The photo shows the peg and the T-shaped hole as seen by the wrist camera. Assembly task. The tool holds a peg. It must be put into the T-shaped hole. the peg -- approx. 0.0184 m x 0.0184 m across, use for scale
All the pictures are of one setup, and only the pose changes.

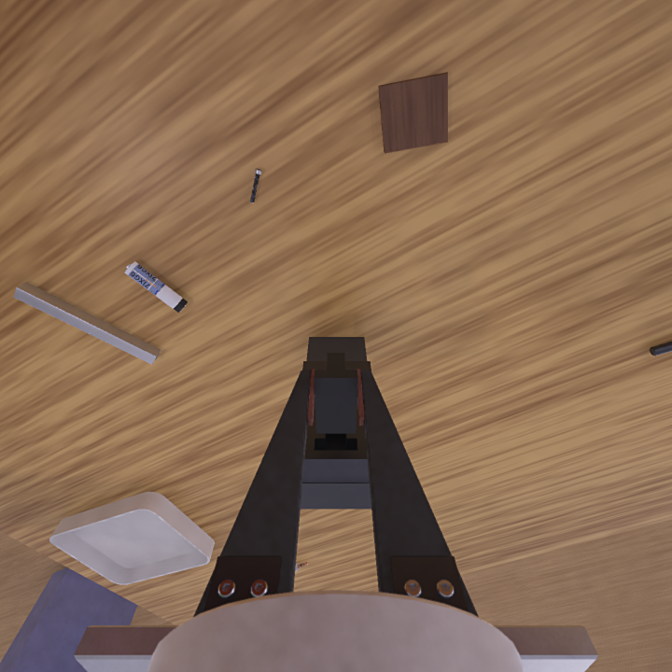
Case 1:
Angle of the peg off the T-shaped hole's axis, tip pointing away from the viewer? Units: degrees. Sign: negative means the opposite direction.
0.0
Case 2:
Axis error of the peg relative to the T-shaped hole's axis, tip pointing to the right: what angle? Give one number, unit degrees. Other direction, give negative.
0.0
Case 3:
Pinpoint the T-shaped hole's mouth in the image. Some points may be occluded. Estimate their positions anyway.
(336, 433)
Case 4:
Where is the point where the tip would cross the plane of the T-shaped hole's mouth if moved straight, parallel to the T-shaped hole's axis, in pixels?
(336, 433)
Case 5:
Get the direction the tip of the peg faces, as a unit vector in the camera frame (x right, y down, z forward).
[0.00, 0.84, 0.54]

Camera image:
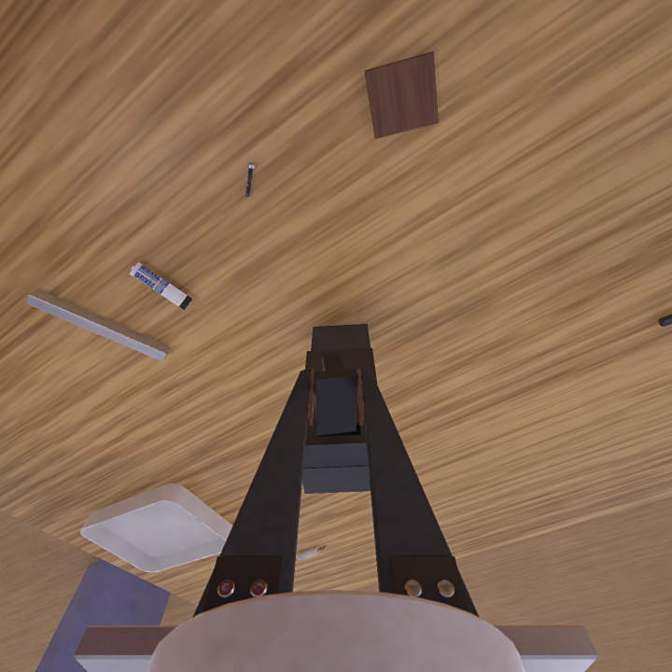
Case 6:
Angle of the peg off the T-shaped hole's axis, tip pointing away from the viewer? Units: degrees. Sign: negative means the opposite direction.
-1.6
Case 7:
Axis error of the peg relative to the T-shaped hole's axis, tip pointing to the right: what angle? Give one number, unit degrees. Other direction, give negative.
-3.7
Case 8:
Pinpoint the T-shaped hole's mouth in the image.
(339, 419)
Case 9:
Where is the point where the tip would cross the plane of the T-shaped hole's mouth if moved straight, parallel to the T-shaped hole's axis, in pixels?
(334, 430)
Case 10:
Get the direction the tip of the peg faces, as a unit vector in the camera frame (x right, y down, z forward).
[0.00, 0.84, 0.54]

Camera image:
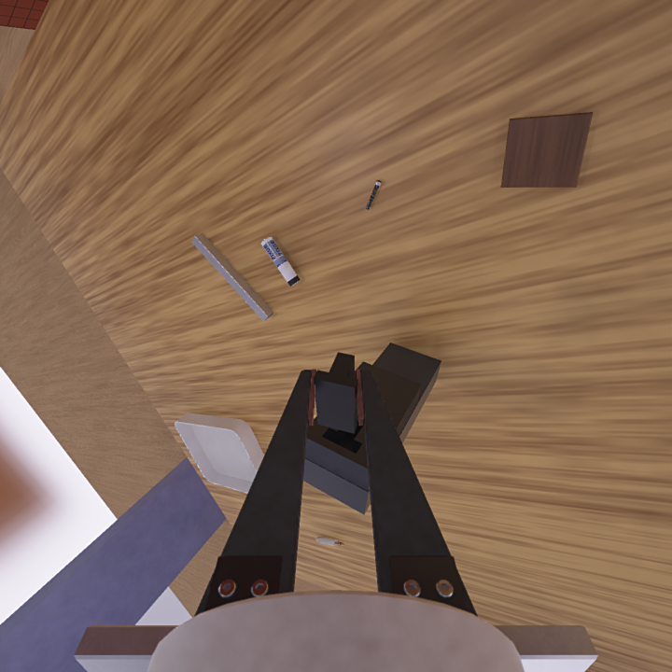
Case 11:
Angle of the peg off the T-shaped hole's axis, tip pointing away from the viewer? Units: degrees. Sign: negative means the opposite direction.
7.7
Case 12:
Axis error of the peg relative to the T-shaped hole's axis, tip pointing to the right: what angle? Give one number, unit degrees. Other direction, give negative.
4.1
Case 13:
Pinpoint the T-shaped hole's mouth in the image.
(347, 432)
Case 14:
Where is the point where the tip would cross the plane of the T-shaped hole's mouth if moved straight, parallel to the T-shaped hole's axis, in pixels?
(338, 444)
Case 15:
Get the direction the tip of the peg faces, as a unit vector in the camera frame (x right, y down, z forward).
[0.03, 0.75, 0.67]

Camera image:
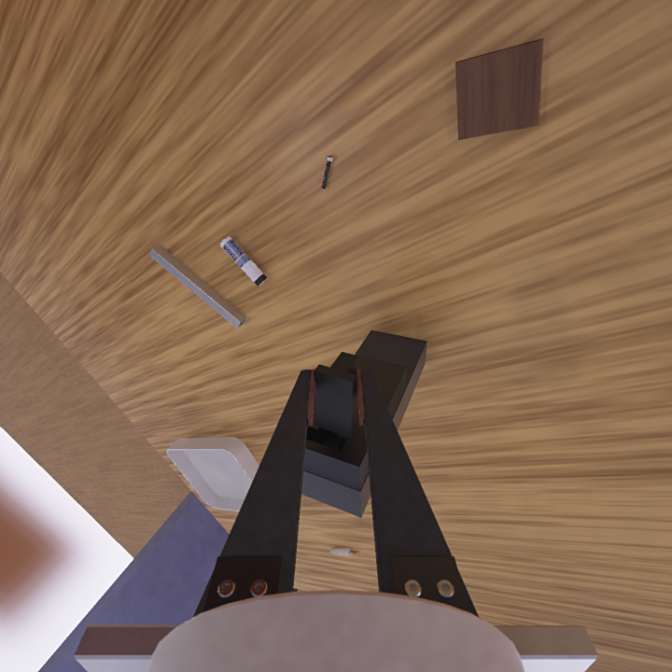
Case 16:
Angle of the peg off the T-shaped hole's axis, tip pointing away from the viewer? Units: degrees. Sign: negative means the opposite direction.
-0.7
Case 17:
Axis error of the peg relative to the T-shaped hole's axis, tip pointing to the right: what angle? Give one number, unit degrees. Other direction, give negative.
-3.0
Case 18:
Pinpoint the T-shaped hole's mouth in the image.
(329, 428)
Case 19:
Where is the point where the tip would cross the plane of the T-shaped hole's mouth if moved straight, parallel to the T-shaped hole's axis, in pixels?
(341, 427)
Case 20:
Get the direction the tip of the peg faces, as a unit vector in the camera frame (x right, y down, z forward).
[0.00, 0.84, 0.54]

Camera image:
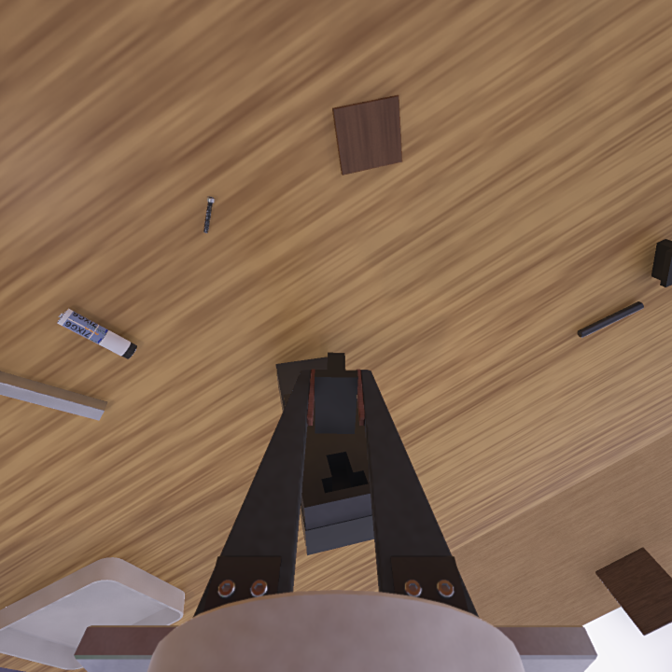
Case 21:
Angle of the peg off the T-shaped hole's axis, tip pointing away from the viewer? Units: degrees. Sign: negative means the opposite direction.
-0.7
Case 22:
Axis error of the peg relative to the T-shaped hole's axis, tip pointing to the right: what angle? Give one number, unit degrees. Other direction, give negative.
-1.2
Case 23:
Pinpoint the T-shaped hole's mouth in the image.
(341, 470)
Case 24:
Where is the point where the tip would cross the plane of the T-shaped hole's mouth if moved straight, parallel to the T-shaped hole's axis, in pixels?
(335, 448)
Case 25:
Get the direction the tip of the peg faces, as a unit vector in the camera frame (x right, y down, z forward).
[-0.02, 0.85, 0.53]
